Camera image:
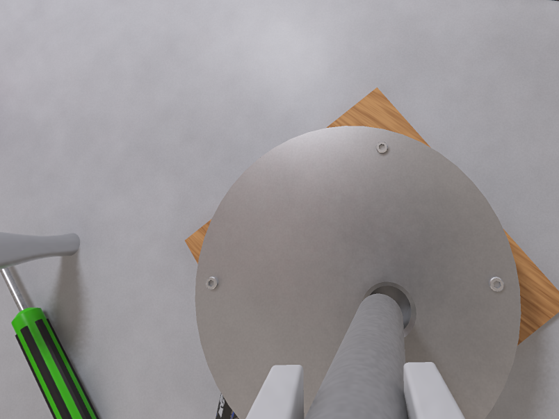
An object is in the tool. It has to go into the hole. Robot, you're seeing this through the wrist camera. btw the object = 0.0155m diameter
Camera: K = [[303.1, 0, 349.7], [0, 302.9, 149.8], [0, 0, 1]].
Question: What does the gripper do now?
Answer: Swing the object's tail end 2° to the far side, pivoting on its tip. Shift the object 2.6 mm right. Then guide it straight in.
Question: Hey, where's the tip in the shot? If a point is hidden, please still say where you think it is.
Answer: (379, 317)
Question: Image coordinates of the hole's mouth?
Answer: (388, 311)
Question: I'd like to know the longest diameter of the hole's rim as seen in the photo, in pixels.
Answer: 50 px
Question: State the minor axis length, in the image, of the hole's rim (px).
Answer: 45 px
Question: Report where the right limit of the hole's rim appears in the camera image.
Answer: (411, 316)
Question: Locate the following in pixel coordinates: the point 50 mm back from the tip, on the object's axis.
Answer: (364, 396)
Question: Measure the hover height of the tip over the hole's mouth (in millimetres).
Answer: 7.2 mm
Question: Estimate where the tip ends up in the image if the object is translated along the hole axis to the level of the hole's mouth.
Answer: (381, 310)
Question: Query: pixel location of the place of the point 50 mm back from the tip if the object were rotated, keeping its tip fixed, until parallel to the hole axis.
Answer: (364, 409)
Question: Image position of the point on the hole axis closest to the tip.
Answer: (387, 317)
